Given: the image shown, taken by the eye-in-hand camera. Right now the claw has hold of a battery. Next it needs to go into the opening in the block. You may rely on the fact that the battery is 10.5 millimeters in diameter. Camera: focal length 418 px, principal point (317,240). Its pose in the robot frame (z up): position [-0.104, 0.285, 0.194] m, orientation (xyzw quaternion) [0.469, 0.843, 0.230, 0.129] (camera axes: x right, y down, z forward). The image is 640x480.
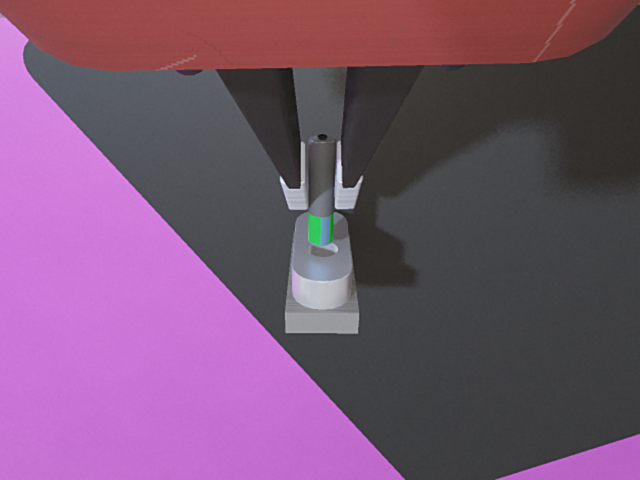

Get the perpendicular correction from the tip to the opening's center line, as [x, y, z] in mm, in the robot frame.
[-0.6, 0.9, -0.2]
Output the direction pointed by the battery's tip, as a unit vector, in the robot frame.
[0.86, 0.52, 0.00]
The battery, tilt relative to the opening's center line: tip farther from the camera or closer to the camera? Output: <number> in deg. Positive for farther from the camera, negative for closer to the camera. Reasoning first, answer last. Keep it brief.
If it were straight, the battery would be seen about 59° from end-on
It's seen about 59° from end-on
Its rear end leans 59 - 59 = 0°
Final answer: 0
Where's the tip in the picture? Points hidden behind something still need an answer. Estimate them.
(320,240)
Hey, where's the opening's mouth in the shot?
(322,248)
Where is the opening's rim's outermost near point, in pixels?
(322,257)
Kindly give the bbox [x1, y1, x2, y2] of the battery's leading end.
[308, 234, 332, 246]
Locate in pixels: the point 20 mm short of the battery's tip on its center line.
(321,197)
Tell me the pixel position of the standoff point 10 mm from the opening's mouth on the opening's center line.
(323,228)
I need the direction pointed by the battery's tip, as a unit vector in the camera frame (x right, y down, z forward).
[-0.01, 0.86, 0.51]
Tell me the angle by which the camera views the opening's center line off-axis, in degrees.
58
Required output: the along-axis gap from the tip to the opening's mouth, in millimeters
4.4
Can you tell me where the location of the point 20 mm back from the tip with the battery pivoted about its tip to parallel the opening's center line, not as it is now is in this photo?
(321,197)
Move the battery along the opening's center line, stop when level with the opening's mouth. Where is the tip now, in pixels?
(320,249)
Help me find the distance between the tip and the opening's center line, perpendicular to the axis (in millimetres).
1.1
